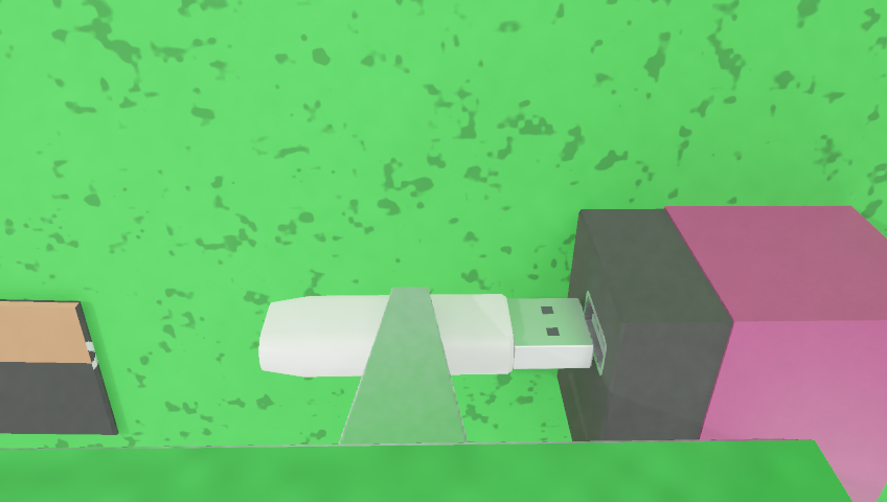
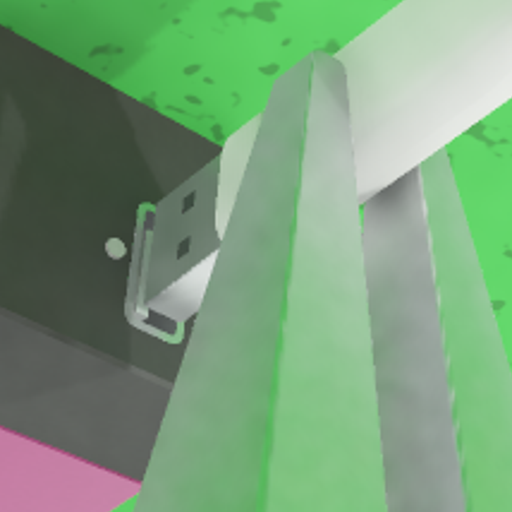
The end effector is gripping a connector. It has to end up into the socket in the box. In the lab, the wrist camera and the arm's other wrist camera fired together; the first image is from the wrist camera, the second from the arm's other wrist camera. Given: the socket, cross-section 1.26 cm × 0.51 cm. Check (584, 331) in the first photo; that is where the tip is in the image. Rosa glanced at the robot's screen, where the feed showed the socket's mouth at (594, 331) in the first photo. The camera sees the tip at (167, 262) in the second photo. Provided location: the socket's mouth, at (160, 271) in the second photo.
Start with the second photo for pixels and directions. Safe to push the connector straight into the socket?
Yes. It's lined up and straight, so slide it straight in.
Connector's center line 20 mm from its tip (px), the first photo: (456, 333)
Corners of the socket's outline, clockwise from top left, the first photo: (588, 294), (605, 345), (600, 371), (584, 319)
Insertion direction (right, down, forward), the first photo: [1.00, 0.00, 0.03]
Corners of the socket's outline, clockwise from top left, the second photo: (145, 208), (186, 229), (175, 337), (131, 317)
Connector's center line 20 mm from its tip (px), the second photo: (305, 159)
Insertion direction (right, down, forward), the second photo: [-0.72, 0.55, 0.42]
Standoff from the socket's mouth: 1 mm
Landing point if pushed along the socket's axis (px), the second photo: (158, 269)
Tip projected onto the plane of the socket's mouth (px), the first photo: (593, 331)
